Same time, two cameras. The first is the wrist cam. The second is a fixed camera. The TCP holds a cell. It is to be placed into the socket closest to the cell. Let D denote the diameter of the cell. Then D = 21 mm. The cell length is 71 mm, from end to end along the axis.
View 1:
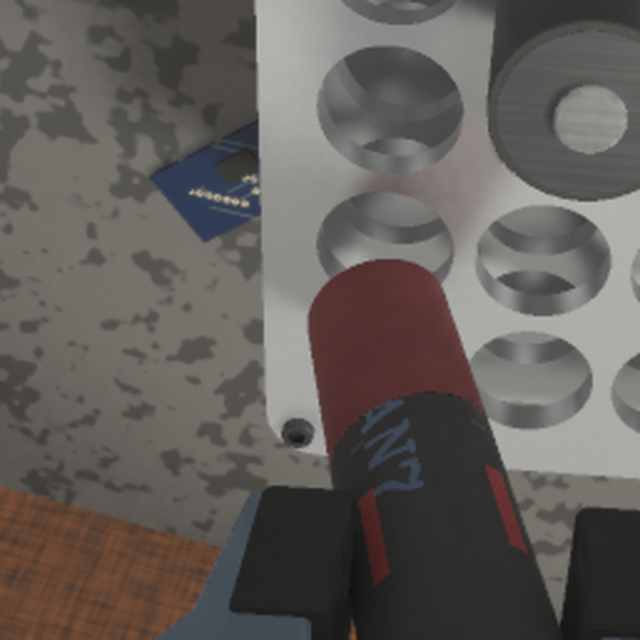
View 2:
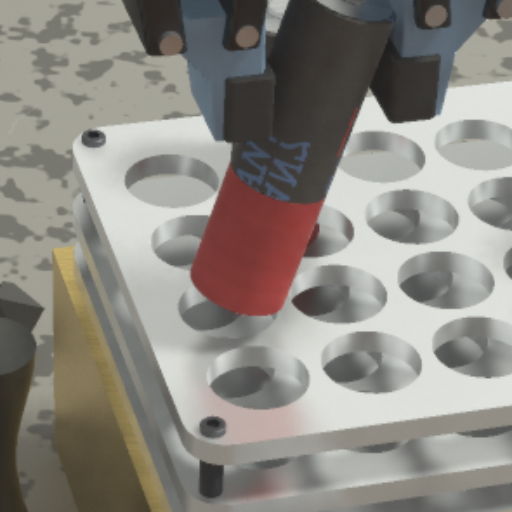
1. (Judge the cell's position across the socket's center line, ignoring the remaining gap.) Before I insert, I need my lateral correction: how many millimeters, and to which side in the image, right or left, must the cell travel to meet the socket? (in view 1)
1 mm, left

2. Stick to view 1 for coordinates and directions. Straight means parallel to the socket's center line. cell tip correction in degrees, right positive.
17

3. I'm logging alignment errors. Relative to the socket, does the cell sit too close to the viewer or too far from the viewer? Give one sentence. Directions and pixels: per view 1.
It sits too far from the viewer.

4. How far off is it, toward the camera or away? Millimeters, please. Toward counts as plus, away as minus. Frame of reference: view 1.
-5 mm

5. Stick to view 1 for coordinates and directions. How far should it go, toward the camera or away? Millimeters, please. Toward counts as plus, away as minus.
+5 mm
